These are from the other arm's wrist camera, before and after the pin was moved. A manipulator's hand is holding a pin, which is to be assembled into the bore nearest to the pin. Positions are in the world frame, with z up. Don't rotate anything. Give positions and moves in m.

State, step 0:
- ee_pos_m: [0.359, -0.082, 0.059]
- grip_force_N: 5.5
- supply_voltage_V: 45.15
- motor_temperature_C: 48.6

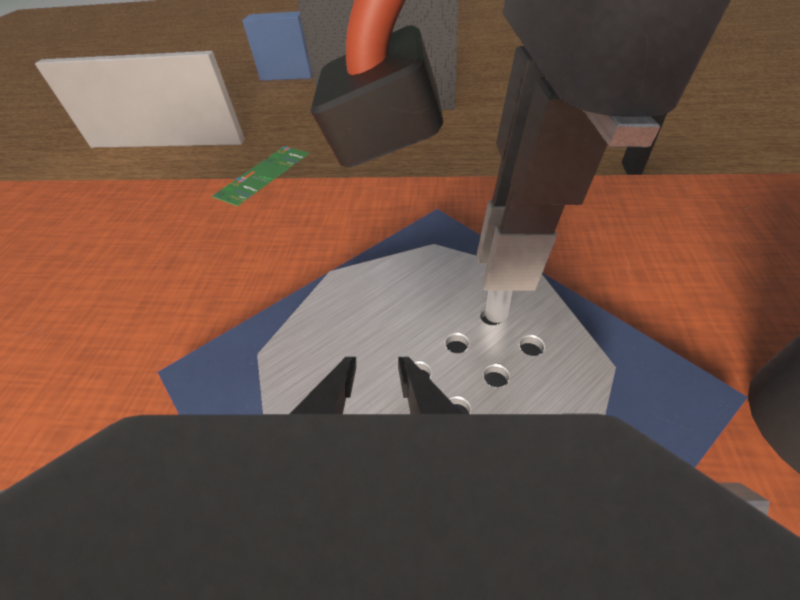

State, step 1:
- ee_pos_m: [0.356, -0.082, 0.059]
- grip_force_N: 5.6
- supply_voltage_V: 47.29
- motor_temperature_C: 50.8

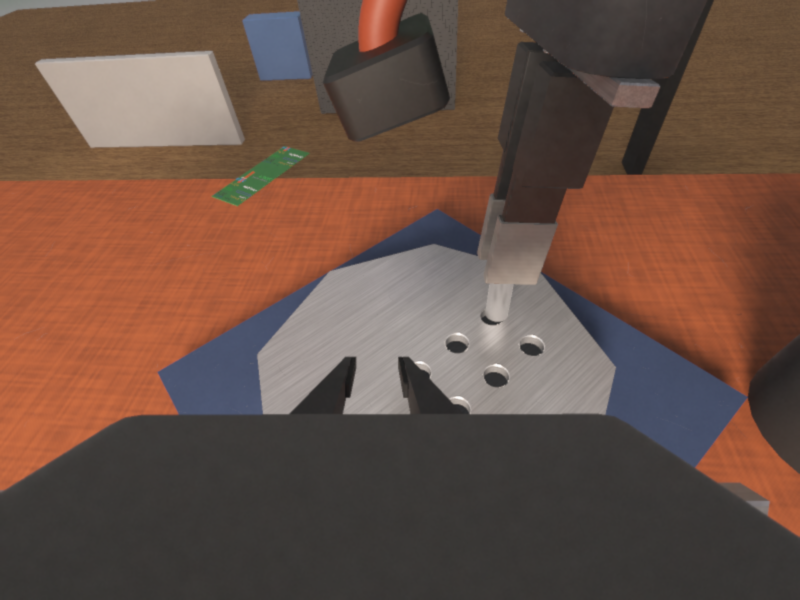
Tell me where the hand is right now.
[0.356, -0.082, 0.059]

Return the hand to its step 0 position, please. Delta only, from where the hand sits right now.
[0.003, 0.000, 0.000]
